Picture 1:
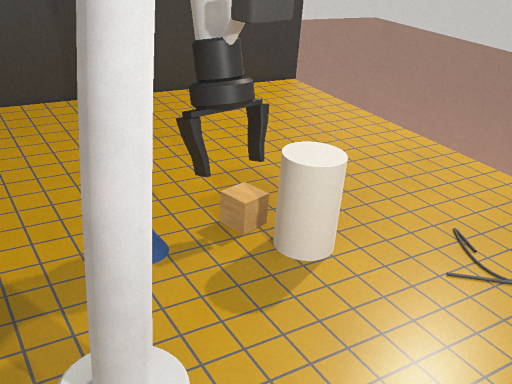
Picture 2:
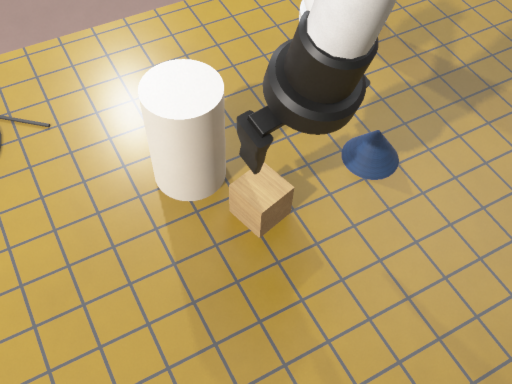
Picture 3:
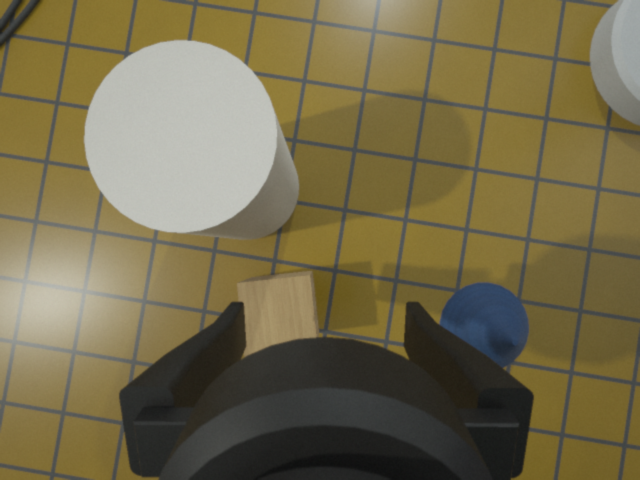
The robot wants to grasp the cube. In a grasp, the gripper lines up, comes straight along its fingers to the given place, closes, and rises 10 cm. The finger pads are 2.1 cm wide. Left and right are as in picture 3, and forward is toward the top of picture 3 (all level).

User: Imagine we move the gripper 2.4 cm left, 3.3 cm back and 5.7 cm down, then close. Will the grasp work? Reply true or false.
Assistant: false
